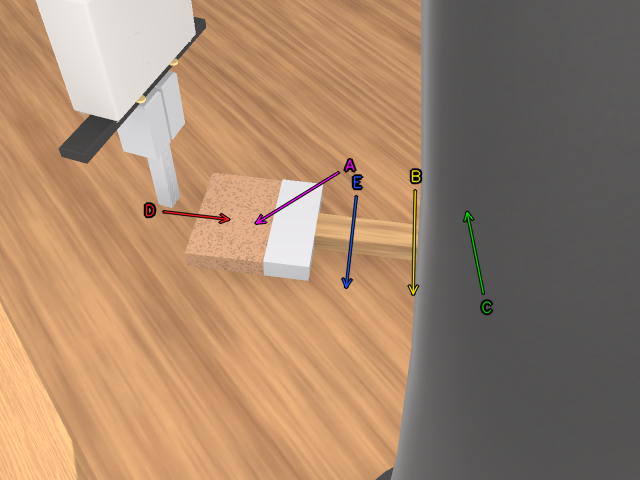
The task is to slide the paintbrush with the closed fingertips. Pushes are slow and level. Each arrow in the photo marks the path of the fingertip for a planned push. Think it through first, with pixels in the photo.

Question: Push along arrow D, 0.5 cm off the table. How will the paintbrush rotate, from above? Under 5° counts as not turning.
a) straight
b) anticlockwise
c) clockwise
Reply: Center of mass: [310, 229]
Path: [163, 211] to [228, 219]
Looking along the push, its line passes 0.1 cm left of the center of mass.
That leaves almost no lever to turn it.
Answer: a
